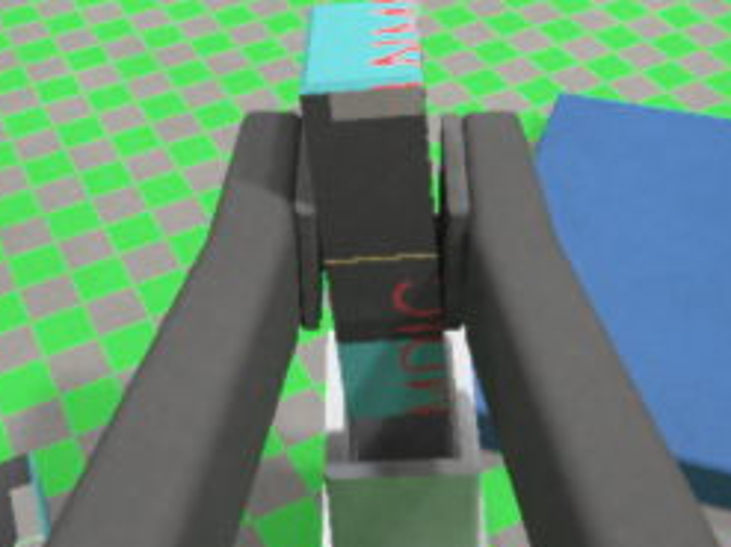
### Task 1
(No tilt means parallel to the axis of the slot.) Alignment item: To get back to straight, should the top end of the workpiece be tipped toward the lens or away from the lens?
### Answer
The top end should be tipped 3.0° toward the lens.
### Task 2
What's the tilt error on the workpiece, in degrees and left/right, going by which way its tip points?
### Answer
3.3° right
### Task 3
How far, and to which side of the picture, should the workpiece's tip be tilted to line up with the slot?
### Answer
3.3° to the left
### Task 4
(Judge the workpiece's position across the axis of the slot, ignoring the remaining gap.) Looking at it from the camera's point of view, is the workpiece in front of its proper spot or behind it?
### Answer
front
